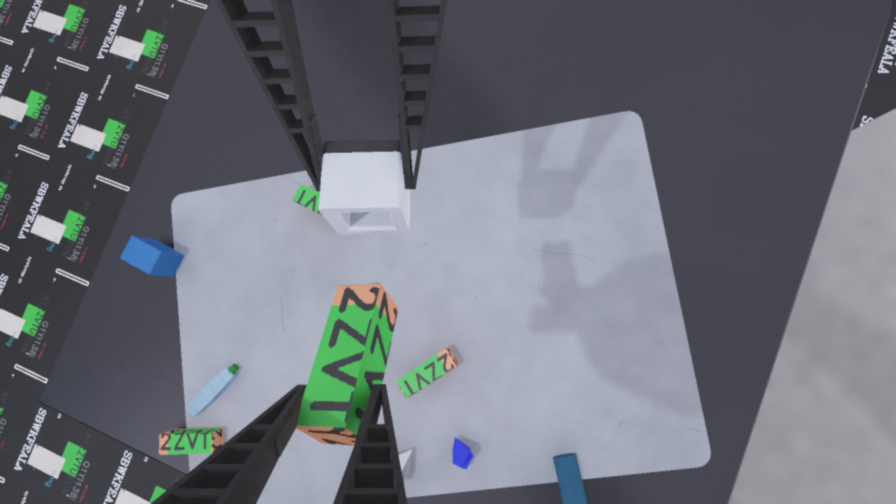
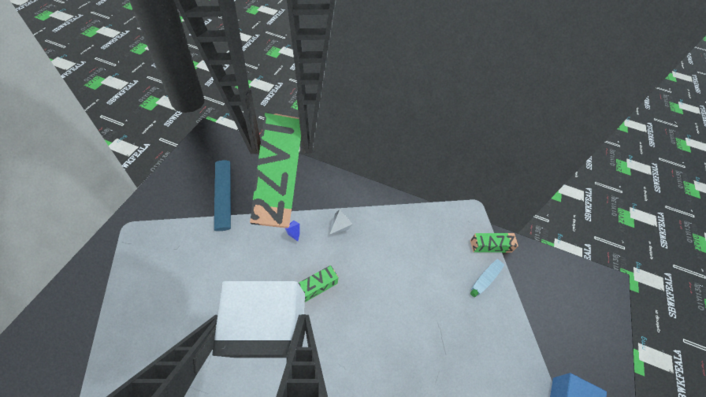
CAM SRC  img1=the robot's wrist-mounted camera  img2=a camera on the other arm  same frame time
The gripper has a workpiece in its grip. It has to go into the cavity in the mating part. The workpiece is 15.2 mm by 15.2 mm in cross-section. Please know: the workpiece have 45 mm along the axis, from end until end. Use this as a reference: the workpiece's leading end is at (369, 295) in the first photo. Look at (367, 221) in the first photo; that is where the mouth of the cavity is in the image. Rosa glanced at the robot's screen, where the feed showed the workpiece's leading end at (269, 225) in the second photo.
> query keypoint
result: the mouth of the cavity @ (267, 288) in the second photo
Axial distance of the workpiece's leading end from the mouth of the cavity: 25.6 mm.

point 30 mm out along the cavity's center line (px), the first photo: (363, 309)
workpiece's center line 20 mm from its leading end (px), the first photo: (354, 352)
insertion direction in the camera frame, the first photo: [-0.01, -0.96, 0.27]
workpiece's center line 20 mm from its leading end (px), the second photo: (275, 178)
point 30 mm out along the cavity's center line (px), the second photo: (274, 216)
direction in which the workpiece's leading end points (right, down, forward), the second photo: [-0.12, 0.99, -0.08]
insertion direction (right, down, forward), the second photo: [0.00, 0.91, -0.42]
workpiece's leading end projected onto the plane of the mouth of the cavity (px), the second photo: (262, 288)
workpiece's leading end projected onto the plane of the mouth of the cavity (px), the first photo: (372, 221)
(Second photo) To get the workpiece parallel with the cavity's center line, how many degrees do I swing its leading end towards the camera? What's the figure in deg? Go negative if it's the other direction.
21
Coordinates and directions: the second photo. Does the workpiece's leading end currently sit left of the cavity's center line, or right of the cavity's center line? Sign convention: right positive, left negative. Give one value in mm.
-1.6
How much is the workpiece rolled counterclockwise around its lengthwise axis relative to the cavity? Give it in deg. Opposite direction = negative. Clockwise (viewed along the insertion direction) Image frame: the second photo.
15
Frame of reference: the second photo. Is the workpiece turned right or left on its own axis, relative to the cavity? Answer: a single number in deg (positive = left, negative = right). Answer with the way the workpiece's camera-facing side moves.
-15
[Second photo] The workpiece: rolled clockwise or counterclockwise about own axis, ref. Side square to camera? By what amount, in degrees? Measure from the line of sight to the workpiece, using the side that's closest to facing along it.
2 degrees counterclockwise
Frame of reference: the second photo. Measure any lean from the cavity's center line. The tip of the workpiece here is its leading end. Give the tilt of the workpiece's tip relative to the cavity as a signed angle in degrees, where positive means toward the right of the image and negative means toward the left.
-2°
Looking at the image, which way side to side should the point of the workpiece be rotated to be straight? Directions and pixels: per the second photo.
Right
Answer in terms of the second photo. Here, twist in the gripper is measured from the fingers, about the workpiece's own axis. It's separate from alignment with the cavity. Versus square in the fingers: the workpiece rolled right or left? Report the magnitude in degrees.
16 degrees right
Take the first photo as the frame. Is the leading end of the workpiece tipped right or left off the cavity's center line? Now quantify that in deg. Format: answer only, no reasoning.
11 degrees right
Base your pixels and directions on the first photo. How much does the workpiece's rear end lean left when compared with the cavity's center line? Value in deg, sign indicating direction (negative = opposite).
11
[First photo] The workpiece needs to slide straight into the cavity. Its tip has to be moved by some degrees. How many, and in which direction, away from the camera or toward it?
19 degrees, toward the camera.
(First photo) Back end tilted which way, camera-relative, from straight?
Toward the camera.
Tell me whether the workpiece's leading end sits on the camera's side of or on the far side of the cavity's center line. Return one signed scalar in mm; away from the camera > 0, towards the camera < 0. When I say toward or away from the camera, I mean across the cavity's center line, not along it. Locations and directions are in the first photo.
-0.4
